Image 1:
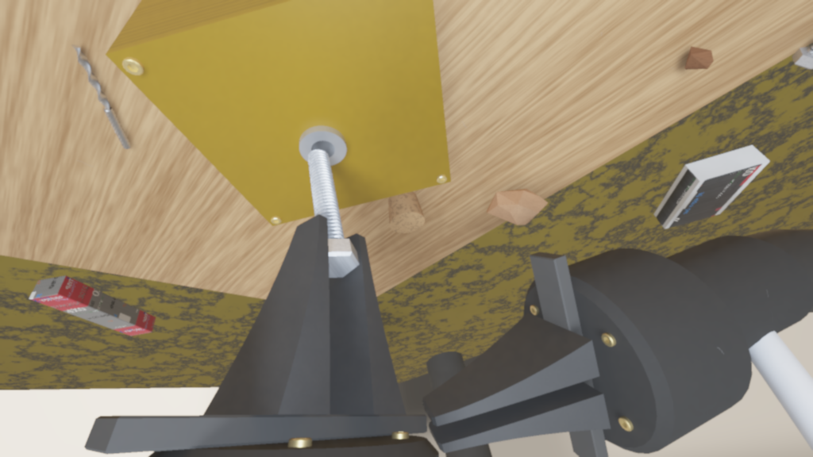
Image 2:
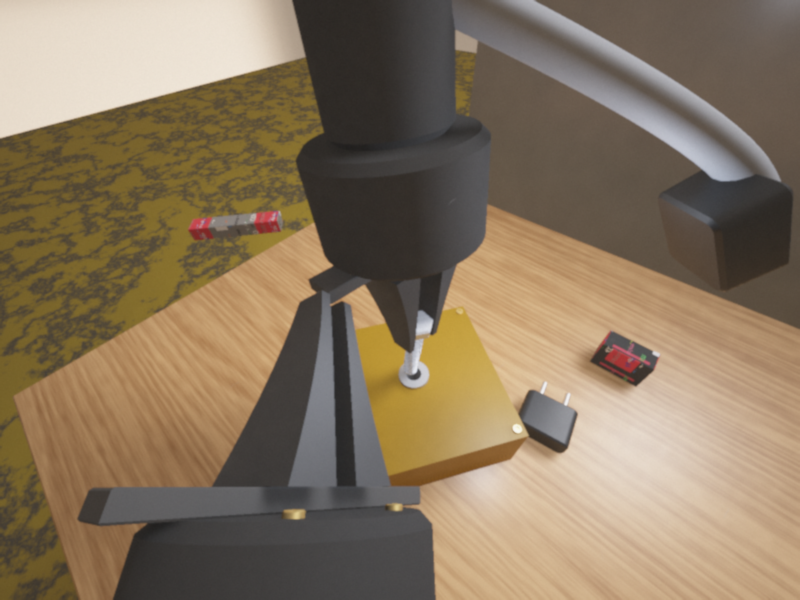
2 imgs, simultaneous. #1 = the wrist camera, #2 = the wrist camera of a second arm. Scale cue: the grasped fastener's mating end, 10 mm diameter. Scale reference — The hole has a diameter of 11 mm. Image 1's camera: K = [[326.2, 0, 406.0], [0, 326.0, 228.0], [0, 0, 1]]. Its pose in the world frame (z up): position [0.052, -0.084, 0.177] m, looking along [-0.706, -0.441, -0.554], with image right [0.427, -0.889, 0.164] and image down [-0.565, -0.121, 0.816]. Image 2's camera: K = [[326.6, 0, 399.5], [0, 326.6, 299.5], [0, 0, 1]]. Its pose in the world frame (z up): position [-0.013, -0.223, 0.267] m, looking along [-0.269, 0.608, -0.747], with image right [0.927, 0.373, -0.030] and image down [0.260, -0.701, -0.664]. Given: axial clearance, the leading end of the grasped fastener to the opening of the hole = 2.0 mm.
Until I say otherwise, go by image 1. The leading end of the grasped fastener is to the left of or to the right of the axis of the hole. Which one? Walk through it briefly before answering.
Leading end at (318, 157), hole at (323, 149)
Gap along the axis ≈ 2.0 mm
Pushed straight in, it lands at (318, 154)
Its miss has a component of 5.2 px to the left
Scale that way ≈ 2.16 px/mm
Offset = 5.2 / 2.16 = 2.4 mm
=> Left
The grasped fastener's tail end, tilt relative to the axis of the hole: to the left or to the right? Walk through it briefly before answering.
Leading end at (318, 157)
50 mm back along its center line: (331, 237)
If it were straight, that would be at (320, 245)
The difference has a component of 11.0 px to the right
At about 2.65 px/mm, that's 11.0 / 2.65 = 4.2 mm
Its tail end leans asin(4.2 / 50) = 5° that way, so its leading end points to the left
=> Right
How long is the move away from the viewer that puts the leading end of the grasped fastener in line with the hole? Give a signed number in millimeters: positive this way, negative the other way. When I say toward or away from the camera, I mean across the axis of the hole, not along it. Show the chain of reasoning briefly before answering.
Image 1: leading end at (318, 157), hole at (323, 149)
Image 2: leading end at (409, 368), hole at (413, 373)
Let g be the gap along the axis, d the offset away from image 1's camera, and s the offset to the right in image 1
s ≈ -2.4 mm
In image 1 it looks 3.6 mm out along the axis: 0.66 g + 0.75 d + 0.01 s = 3.6
In image 2 it looks -2.8 mm across the axis (right is positive): -1.0 d - 0.1 s = -2.8
Solving: g = 2.0 mm, d = 3.0 mm
=> -3.0
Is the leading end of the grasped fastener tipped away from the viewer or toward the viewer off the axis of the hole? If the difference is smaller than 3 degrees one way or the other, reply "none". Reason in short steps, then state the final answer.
If it were straight, the grasped fastener would be seen about 43° from end-on
It's seen about 38° from end-on
Its tail end leans 43 - 38 = 5° toward the viewer, so its leading end points away from the viewer
=> Away
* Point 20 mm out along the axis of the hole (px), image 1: (324, 180)
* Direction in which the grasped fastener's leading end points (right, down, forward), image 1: [-0.26, -0.75, 0.60]
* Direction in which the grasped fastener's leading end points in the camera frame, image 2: [-0.05, 0.59, 0.81]
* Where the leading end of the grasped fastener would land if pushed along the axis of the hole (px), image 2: (409, 370)
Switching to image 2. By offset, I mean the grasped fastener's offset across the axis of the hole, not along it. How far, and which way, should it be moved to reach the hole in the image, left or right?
2.8 mm right
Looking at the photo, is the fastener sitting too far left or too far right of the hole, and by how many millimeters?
Too far left, 2.8 mm
